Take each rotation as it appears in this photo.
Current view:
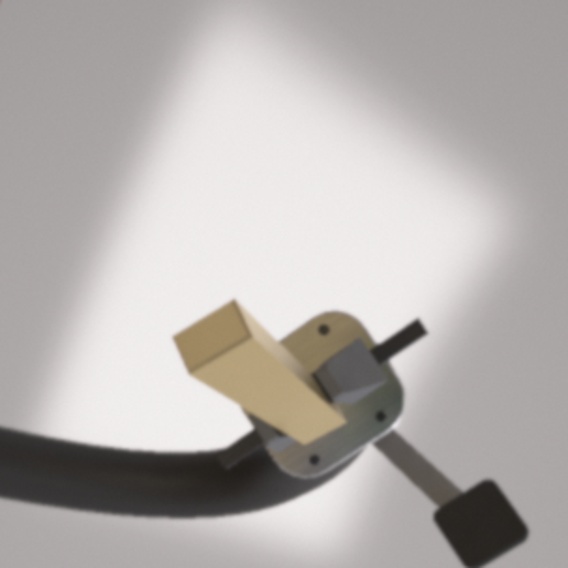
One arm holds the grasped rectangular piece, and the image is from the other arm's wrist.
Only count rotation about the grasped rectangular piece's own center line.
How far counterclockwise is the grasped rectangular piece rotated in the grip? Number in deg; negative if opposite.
-5
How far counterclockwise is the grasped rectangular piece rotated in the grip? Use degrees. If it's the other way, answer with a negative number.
-5
